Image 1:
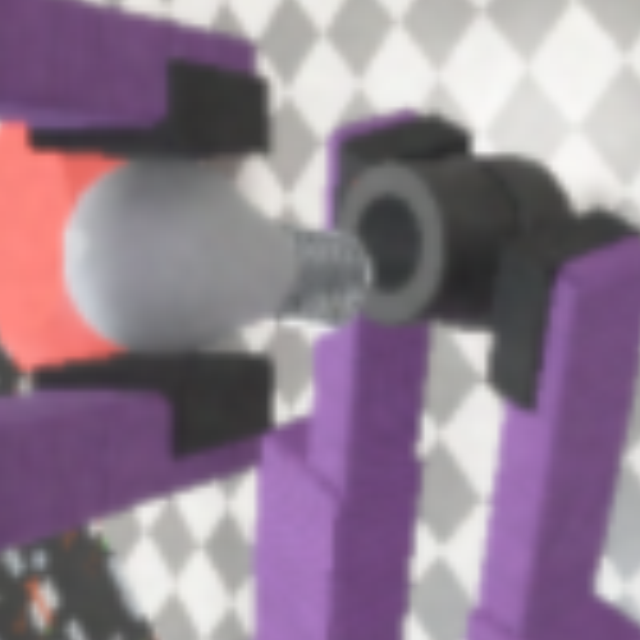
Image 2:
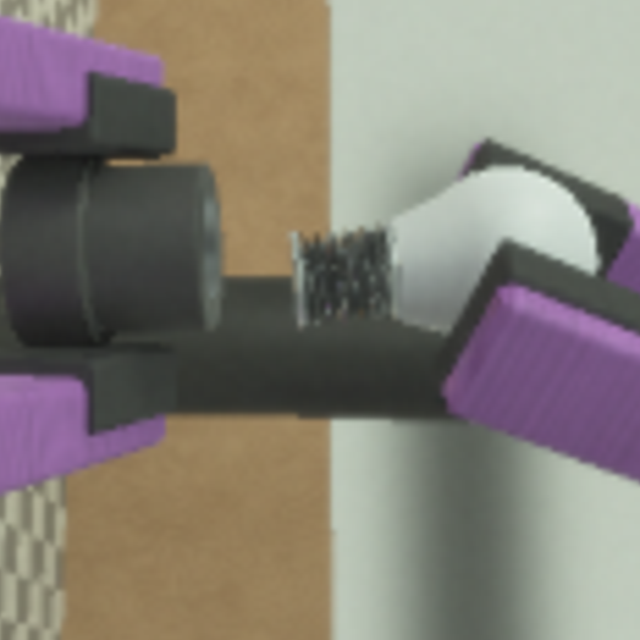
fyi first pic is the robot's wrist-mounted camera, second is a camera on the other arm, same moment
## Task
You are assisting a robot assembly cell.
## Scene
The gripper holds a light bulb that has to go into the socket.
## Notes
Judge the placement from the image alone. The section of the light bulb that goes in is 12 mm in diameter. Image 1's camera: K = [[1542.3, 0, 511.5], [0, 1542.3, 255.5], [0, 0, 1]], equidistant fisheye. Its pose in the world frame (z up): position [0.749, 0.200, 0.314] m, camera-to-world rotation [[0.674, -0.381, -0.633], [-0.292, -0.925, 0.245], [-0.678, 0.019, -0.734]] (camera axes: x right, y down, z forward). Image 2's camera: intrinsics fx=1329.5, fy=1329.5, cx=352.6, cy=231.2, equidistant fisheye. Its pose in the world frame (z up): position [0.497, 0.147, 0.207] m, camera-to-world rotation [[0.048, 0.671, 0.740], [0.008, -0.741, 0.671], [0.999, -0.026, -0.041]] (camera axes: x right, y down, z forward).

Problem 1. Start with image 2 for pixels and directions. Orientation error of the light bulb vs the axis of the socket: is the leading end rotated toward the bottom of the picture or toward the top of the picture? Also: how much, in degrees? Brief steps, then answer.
Leading end at [293, 279]
30 mm back along its center line: [540, 256]
If it were straight, that would be at [546, 270]
The difference has a component of 14.2 px toward the top of the picture
At about 8.33 px/mm, that's 14.2 / 8.33 = 1.7 mm
Its back end leans asin(1.7 / 30) = 3° that way, so its leading end points toward the bottom of the picture
Final answer: Down, 3°
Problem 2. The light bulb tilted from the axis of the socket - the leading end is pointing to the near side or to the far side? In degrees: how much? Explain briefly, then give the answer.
If it were straight, the light bulb would be seen about 85° from end-on
It's seen about 92° from end-on
Its back end leans 92 - 85 = 7° to the far side, so its leading end points to the near side
Final answer: Near side, 7°
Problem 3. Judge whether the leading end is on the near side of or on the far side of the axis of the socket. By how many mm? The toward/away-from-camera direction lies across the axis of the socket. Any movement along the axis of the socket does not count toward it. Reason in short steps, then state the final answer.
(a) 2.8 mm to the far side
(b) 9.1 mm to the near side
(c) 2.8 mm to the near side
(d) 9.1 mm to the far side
Image 2: leading end at [293, 279], socket at [211, 246]
Image 1: leading end at [339, 281], socket at [387, 243]
Let g be the gap along the axis, d the offset away from image 2's camera, and s the offset downward in image 2
s ≈ 4.3 mm
In image 2 it looks 9.7 mm out along the axis: 0.99 g + 0.15 d = 9.7
In image 1 it looks 4.4 mm across the axis (down is positive): -0.89 d + 0.45 s = 4.4
Solving: g = 10.2 mm, d = -2.8 mm
Final answer: c
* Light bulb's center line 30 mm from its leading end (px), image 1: [130, 251]
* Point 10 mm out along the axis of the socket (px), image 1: [326, 244]
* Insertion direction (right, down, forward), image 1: [0.69, -0.02, 0.73]
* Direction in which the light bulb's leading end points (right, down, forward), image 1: [0.68, 0.12, 0.73]
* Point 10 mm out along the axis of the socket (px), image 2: [293, 243]
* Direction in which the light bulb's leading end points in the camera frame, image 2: [-0.99, 0.09, -0.08]
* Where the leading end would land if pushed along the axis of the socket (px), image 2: [209, 282]
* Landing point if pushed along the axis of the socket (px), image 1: [401, 279]
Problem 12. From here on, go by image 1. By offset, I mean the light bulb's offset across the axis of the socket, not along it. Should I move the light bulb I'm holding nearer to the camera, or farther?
I should move it farther.
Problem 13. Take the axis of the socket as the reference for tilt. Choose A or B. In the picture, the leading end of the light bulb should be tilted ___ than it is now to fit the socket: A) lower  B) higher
B
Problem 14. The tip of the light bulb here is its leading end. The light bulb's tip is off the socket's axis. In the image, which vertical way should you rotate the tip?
Up
